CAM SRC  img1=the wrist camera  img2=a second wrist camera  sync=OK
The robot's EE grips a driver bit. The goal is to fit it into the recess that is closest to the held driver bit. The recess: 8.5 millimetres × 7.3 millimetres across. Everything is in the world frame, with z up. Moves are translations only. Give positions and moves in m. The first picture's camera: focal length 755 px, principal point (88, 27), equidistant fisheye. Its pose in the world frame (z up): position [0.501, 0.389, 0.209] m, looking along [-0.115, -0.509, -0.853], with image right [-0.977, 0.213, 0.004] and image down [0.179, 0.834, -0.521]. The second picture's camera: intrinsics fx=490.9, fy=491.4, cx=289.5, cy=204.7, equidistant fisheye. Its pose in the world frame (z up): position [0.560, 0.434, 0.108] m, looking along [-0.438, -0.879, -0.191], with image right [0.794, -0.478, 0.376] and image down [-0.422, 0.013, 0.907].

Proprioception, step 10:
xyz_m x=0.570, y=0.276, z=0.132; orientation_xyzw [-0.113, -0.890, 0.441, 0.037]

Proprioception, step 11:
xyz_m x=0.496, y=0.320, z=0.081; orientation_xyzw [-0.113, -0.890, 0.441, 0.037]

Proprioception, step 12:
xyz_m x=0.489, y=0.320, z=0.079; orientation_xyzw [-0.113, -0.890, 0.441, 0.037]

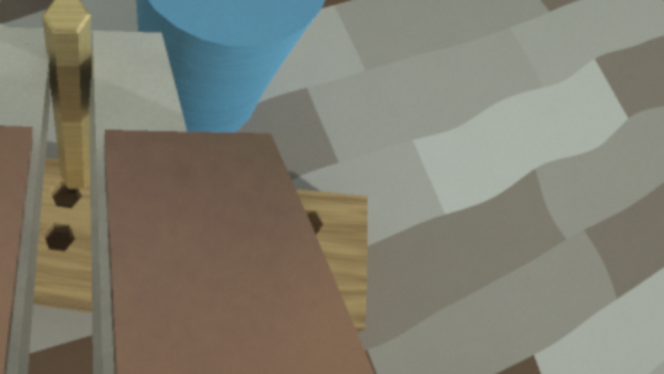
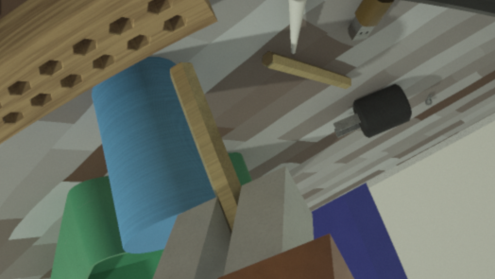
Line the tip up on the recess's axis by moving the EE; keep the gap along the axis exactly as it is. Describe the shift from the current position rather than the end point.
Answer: x=0.003, y=-0.001, z=0.000

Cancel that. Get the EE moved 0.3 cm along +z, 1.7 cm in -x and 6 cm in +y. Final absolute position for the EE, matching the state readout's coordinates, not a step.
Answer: x=0.472, y=0.380, z=0.082

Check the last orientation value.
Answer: [-0.113, -0.890, 0.441, 0.037]

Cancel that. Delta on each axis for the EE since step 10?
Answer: x=-0.081, y=0.044, z=-0.053

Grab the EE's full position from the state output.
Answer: x=0.489, y=0.320, z=0.079
